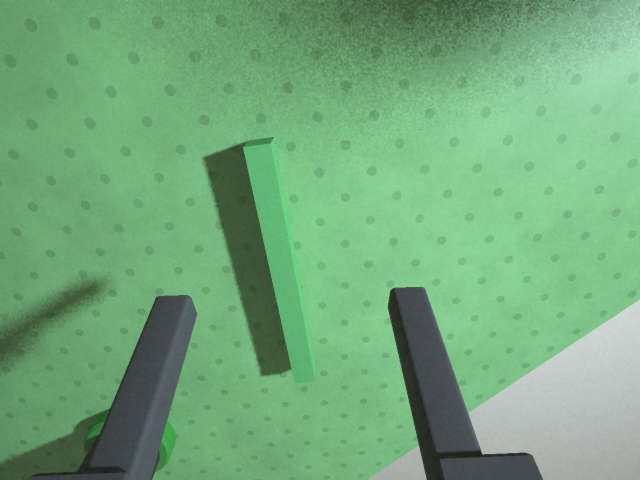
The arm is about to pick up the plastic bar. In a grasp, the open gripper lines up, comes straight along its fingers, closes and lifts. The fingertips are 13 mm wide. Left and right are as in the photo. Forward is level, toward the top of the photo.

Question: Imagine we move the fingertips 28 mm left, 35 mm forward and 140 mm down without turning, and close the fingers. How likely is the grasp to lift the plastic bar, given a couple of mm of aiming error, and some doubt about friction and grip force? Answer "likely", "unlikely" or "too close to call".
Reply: likely

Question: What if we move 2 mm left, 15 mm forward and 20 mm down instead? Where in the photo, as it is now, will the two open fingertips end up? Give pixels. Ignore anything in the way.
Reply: (197, 248) and (376, 242)

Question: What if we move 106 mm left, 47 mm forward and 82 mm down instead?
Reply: (26, 147) and (170, 143)

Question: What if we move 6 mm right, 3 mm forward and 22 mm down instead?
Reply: (220, 270) and (392, 264)

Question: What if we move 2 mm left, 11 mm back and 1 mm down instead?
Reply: (193, 326) and (380, 319)
